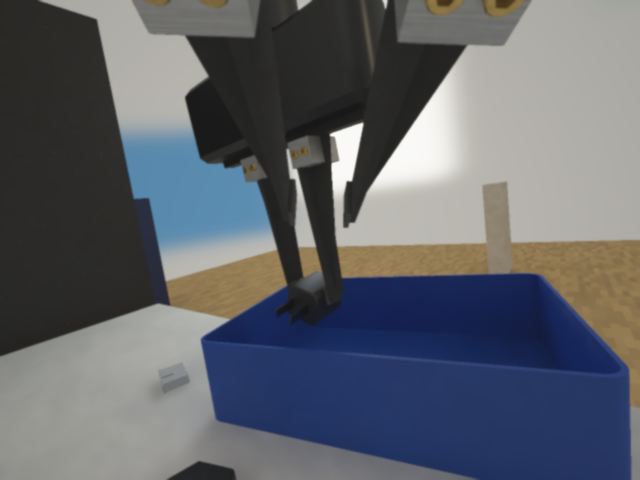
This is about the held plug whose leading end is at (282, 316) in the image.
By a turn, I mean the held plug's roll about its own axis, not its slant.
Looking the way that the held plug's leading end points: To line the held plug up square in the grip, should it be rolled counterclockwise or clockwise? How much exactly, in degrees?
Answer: 18° clockwise
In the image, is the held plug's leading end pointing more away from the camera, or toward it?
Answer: toward
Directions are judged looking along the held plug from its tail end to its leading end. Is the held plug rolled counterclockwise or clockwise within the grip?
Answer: counterclockwise
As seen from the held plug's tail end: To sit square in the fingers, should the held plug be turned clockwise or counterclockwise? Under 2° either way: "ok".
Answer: clockwise
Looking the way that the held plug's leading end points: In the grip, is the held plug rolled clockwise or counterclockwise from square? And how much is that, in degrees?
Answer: 18° counterclockwise
